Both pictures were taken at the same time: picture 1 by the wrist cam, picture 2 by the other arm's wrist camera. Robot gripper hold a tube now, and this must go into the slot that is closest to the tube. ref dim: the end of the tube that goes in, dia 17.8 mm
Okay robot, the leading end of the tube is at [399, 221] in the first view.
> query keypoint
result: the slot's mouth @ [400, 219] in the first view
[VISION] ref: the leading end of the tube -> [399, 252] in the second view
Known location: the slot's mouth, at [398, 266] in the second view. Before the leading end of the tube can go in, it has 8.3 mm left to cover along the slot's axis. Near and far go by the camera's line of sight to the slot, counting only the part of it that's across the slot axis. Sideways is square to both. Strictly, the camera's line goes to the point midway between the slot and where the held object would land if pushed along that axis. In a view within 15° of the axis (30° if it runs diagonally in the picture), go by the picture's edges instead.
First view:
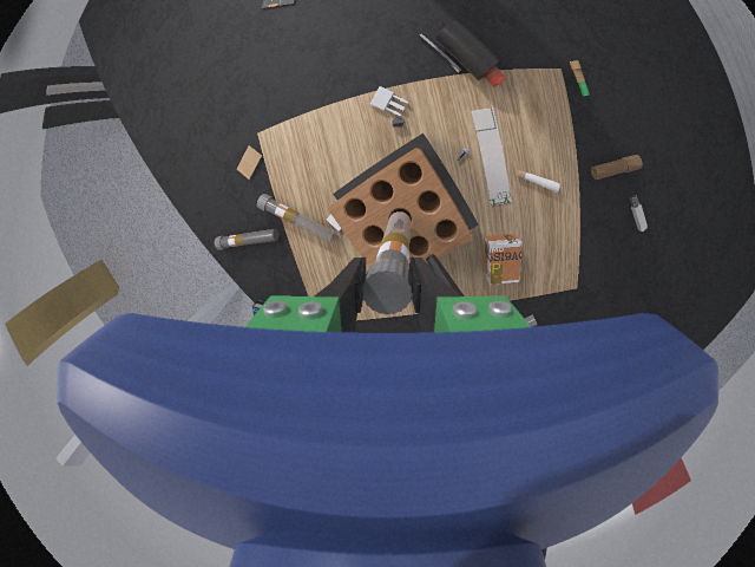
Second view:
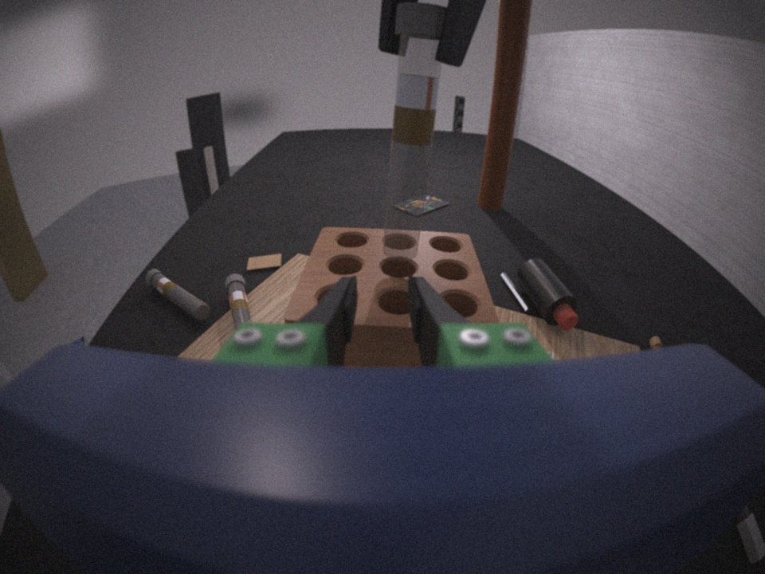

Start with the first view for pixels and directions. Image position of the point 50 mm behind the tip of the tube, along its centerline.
[396, 241]
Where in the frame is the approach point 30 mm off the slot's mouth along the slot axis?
[396, 229]
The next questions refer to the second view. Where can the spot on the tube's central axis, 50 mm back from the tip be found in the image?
[410, 159]
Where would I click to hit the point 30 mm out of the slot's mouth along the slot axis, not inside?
[401, 214]
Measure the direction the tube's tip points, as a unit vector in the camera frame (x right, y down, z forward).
[-0.07, 0.79, 0.61]
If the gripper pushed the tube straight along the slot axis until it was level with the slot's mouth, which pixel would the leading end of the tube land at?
[399, 266]
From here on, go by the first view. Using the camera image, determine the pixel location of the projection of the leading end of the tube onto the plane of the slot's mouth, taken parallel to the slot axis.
[400, 219]
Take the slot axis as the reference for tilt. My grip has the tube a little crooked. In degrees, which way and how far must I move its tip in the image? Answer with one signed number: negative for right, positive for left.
-3°
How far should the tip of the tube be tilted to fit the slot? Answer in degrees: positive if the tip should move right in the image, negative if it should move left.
+3°
